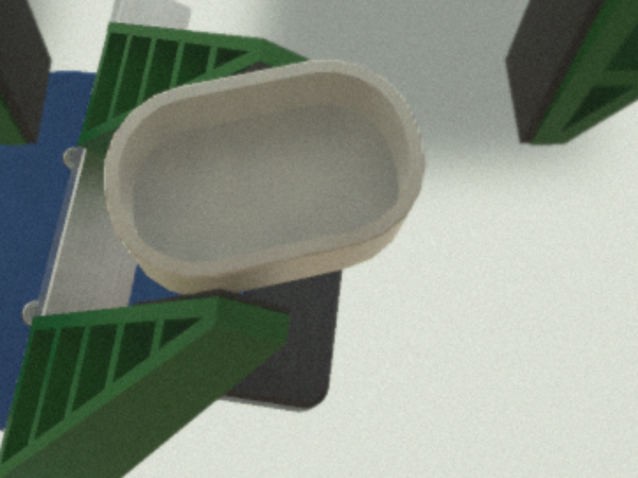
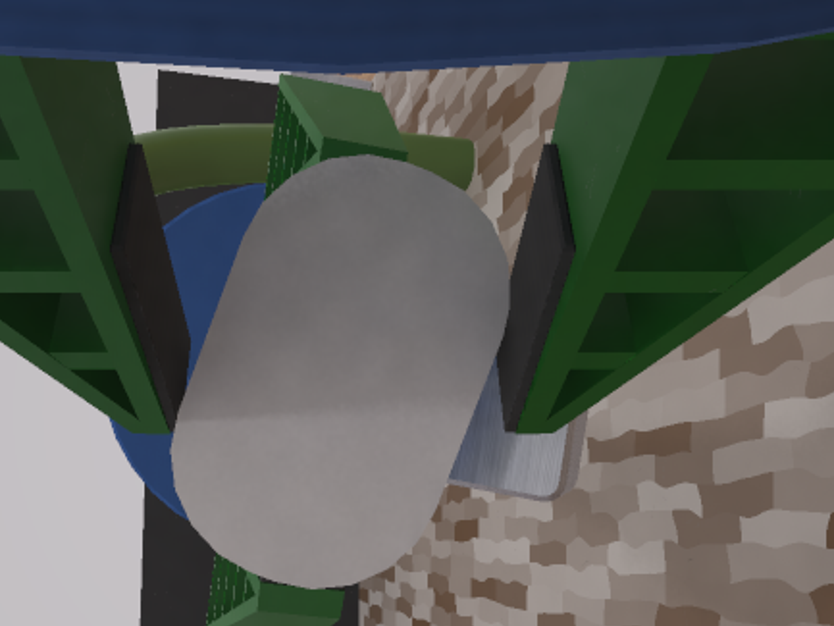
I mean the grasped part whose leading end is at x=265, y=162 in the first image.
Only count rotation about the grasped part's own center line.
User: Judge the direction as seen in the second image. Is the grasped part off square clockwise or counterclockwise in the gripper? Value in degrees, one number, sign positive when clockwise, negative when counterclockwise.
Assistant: 20.8

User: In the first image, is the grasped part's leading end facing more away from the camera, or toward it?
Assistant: toward

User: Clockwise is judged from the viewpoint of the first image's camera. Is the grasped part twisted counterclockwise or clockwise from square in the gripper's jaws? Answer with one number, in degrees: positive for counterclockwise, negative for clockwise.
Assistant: 20.8

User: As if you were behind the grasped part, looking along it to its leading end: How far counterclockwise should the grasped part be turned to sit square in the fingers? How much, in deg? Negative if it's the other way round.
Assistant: 20.8
